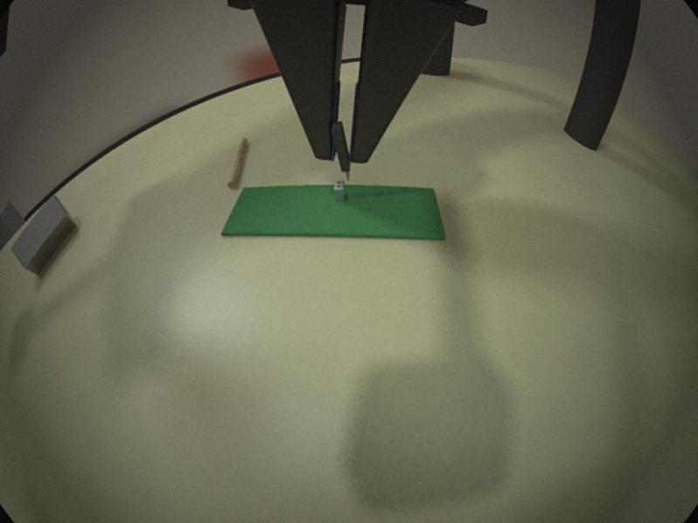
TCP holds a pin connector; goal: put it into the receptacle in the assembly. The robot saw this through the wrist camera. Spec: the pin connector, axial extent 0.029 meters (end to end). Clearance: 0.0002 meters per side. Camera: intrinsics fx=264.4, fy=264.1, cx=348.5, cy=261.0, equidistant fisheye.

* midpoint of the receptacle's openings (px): [339, 184]
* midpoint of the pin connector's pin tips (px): [348, 177]
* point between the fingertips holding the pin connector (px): [342, 158]
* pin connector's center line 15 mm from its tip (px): [343, 152]
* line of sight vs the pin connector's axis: 44.3°
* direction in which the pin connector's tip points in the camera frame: [0.15, 0.42, 0.89]

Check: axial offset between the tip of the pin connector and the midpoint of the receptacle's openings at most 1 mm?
yes
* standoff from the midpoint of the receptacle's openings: 0.5 mm
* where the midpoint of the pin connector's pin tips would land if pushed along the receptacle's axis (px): [348, 178]

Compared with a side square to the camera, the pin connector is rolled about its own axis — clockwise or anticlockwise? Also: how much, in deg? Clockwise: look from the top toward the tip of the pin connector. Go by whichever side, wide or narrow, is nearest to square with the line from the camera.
Unclear from this view: probably between 56.0° clockwise and 4.0° clockwise. A closer look or another angle would help.

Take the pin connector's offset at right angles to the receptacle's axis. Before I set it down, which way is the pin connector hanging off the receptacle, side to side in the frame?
Right

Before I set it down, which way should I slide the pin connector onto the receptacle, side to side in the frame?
Left

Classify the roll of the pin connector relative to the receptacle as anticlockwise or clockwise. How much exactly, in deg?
Can't tell exactly from this view: somewhere between 21.0° clockwise and 31.0° anticlockwise. A closer look or another angle would help.

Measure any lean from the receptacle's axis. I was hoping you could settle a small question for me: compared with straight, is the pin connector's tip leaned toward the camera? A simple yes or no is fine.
No

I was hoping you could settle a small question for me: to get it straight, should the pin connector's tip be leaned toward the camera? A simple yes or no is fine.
Yes

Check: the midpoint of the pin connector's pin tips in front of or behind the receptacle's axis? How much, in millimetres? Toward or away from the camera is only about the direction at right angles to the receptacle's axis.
3.6 mm behind
